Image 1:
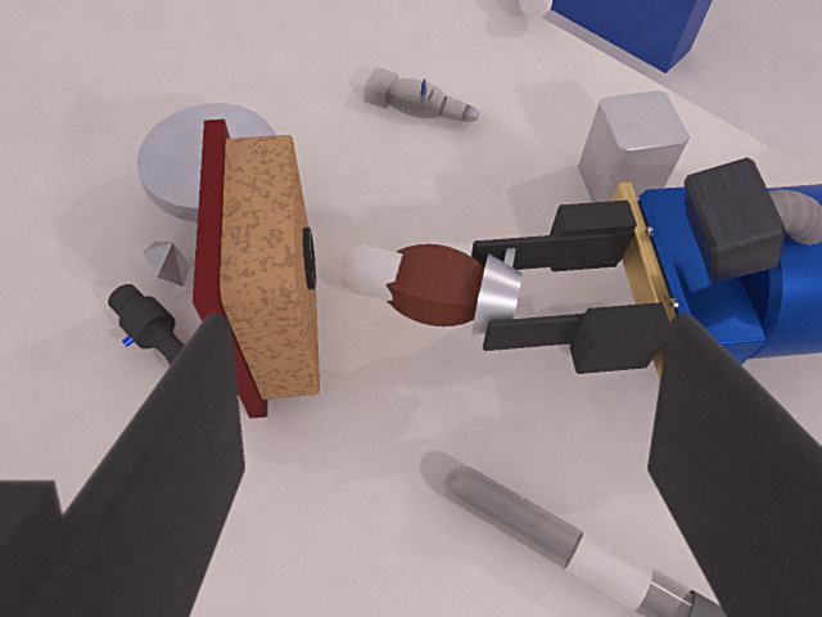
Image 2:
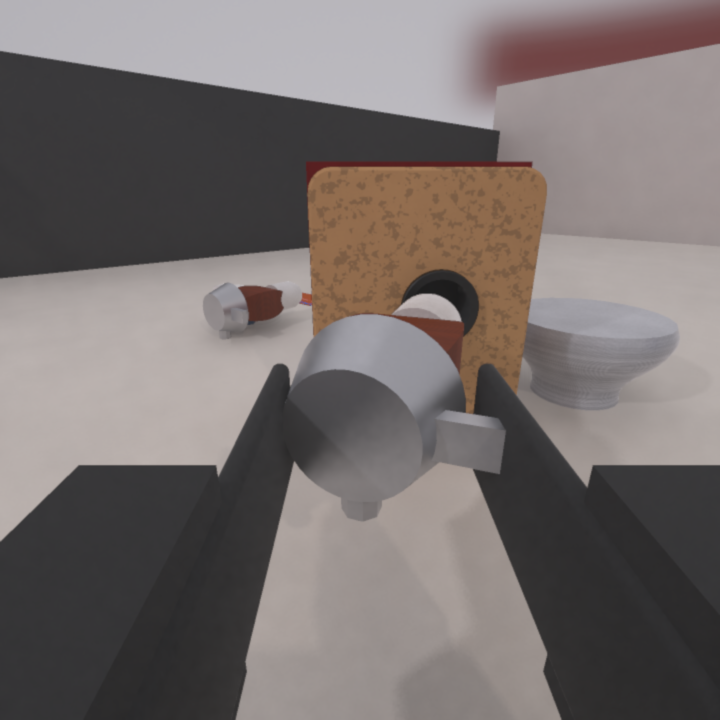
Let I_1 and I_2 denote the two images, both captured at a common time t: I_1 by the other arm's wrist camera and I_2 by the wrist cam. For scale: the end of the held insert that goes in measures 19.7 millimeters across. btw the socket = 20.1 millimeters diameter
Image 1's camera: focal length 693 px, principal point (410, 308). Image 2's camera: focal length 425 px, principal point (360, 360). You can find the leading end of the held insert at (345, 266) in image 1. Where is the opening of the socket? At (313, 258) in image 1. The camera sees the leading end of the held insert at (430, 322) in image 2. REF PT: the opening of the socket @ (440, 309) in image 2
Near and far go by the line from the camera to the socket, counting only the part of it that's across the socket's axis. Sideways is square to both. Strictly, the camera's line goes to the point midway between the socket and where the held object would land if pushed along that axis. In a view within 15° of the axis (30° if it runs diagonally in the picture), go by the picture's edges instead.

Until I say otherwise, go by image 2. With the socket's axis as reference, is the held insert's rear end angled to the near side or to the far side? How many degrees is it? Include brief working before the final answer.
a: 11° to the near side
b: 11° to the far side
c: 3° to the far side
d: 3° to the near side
Leading end at (430, 322)
50 mm back along its center line: (383, 389)
If it were straight, that would be at (471, 397)
The difference has a component of 43.7 px to the near side
At about 4.63 px/mm, that's 43.7 / 4.63 = 9.4 mm
Its rear end leans asin(9.4 / 50) = 11° that way, so its leading end points to the far side
Answer: a

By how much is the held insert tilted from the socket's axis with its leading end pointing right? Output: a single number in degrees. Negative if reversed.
16

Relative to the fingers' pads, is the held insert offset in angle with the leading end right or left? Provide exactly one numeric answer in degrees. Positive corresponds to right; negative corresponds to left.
19
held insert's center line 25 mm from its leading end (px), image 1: (405, 279)
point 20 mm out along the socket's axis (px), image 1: (362, 254)
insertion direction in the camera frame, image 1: [-0.99, 0.08, -0.07]
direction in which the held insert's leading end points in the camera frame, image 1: [-0.97, -0.21, 0.11]
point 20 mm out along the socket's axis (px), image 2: (452, 328)
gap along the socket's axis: 13.0 mm
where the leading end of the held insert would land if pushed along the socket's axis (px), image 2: (424, 311)
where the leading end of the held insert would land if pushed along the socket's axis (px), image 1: (313, 269)

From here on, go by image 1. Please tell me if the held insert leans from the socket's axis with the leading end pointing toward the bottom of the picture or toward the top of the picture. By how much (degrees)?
up, 16°

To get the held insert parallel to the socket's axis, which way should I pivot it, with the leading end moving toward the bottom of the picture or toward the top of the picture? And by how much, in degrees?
down, 16°
